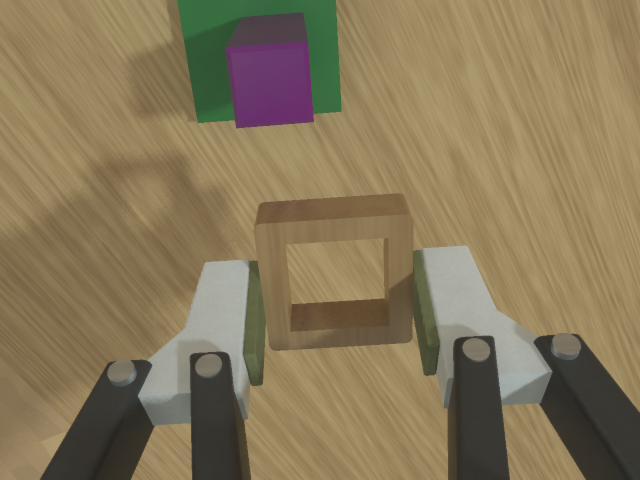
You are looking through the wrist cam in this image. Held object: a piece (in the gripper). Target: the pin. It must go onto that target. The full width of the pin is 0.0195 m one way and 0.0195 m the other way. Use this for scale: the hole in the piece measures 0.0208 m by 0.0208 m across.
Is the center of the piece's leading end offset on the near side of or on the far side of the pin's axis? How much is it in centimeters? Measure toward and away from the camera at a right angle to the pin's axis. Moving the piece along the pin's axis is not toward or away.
3.05 cm to the far side

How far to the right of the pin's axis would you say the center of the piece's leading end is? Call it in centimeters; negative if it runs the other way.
1.29

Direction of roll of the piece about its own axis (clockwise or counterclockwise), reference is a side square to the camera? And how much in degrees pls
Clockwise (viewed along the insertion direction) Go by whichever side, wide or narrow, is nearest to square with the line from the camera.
0°

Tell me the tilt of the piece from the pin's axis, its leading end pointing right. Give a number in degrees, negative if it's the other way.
2

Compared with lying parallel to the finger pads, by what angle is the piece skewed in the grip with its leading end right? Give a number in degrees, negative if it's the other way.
0

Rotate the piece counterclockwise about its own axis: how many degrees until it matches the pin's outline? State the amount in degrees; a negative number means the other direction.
0

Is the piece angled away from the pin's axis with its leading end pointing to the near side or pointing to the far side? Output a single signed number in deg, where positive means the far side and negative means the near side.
-1
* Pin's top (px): (270, 87)
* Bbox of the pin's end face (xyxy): [230, 47, 308, 124]
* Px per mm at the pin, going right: 4.2
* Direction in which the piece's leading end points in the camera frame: [-0.01, -0.47, 0.88]
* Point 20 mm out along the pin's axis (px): (267, 109)
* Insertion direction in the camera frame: [-0.04, -0.46, 0.89]
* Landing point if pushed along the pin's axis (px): (327, 201)
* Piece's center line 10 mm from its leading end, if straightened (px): (338, 285)
